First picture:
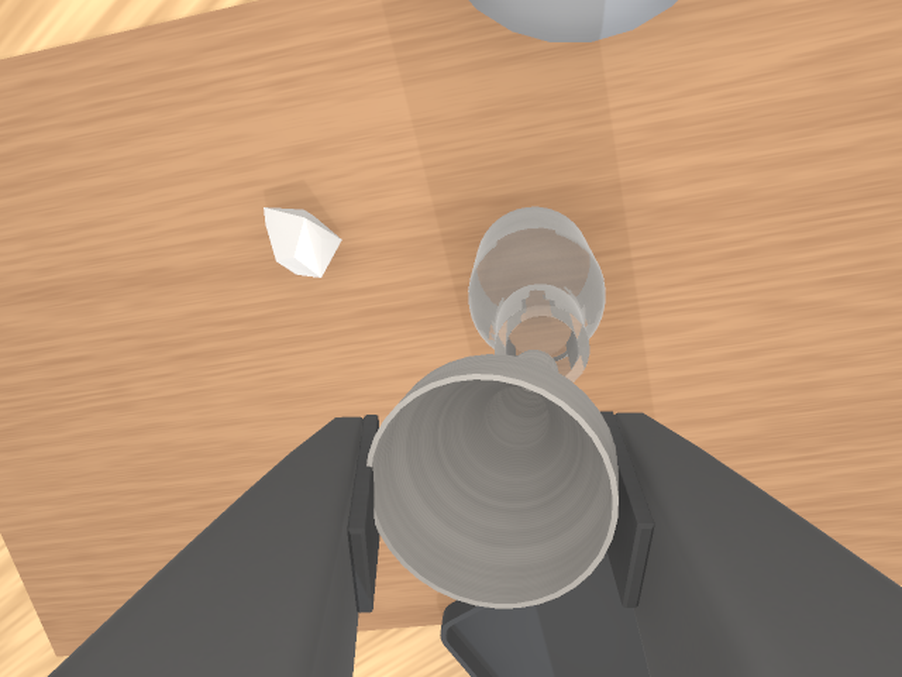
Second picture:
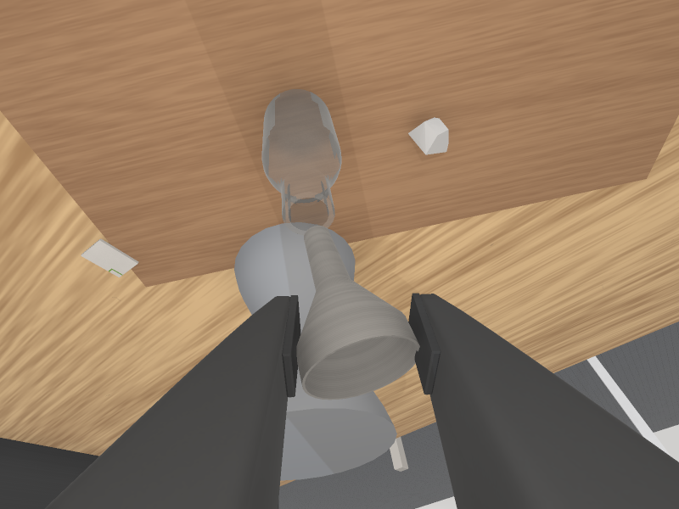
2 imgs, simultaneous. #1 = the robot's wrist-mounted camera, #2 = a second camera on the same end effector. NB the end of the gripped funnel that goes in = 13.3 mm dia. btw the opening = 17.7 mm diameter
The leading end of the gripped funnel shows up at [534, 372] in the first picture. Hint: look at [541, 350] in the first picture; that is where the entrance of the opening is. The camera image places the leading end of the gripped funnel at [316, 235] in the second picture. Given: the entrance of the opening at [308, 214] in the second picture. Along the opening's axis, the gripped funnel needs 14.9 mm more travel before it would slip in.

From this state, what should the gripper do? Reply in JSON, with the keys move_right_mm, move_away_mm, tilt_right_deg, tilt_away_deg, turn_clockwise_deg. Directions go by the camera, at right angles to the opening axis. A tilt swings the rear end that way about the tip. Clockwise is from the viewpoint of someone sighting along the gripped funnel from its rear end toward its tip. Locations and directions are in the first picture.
{"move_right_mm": 2.1, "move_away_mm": 0.2, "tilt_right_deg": 8, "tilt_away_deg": 5, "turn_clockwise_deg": 0}
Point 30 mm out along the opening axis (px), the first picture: [547, 399]
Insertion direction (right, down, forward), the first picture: [0.09, -0.33, 0.94]
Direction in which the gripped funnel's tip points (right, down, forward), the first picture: [0.23, -0.26, 0.94]
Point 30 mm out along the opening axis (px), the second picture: [314, 261]
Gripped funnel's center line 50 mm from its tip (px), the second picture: [352, 341]
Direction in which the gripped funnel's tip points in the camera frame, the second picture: [-0.26, -0.71, 0.66]
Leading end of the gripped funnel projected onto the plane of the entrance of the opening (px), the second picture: [313, 214]
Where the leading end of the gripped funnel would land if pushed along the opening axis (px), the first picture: [533, 350]
